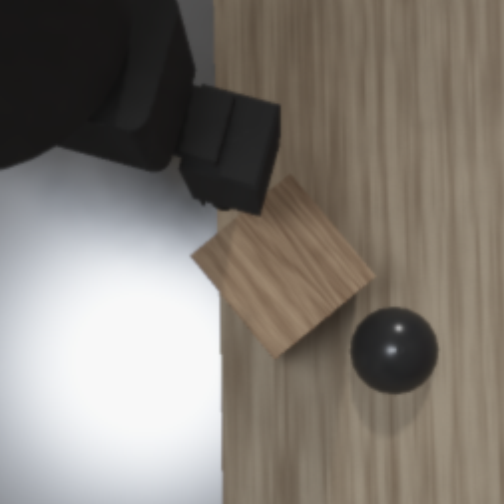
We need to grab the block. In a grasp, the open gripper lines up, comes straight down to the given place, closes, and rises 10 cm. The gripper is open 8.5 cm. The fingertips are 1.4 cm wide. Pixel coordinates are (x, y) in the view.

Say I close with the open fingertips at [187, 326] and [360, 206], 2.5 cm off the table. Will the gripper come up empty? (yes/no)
no
